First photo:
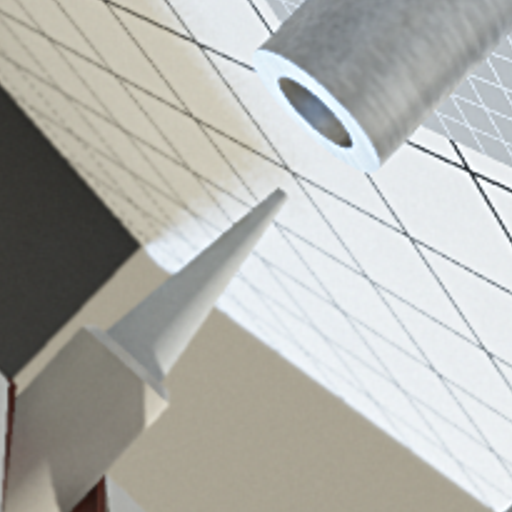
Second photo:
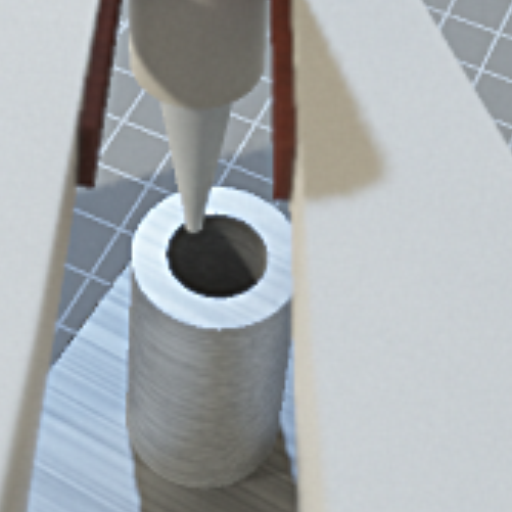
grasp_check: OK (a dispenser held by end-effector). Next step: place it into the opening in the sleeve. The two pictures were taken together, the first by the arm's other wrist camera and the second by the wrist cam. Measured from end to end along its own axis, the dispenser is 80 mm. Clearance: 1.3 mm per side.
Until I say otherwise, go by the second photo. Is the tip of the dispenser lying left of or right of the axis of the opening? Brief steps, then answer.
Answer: Tip at (193, 225), opening at (217, 255)
Gap along the axis ≈ 8.4 mm
Pushed straight in, it lands at (190, 278)
Its miss has a component of 25.2 px left
Scale that way ≈ 10.07 px/mm
Offset = 25.2 / 10.07 = 2.5 mm
Answer: left

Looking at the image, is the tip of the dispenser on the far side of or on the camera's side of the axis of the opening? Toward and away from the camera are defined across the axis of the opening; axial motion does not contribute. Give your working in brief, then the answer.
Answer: The second photo: tip at (193, 225), opening at (217, 255)
The first photo: tip at (283, 192), opening at (314, 112)
Let g be the gap along the axis, d the offset away from the second photo's camera, and s the offset to the right in the second photo
s ≈ -2.5 mm
In the second photo it looks 2.5 mm out along the axis: 0.59 g + 0.81 d + 0.01 s = 2.5
In the first photo it looks 7.6 mm out along the axis: 0.97 g + 0.24 d - 0.07 s = 7.6
Solving: g = 8.4 mm, d = -3.0 mm
Answer: camera's side
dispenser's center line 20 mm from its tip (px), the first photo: (146, 341)
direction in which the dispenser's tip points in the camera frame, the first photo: [0.67, -0.74, -0.05]
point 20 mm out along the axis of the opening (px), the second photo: (228, 124)
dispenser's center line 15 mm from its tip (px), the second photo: (196, 121)
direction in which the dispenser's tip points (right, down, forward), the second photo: [-0.01, 0.76, 0.65]
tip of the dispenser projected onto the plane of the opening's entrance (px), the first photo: (342, 131)

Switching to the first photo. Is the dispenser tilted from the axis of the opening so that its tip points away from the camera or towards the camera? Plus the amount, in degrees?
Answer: 1° towards

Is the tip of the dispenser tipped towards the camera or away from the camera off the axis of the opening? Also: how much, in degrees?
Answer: 1° towards
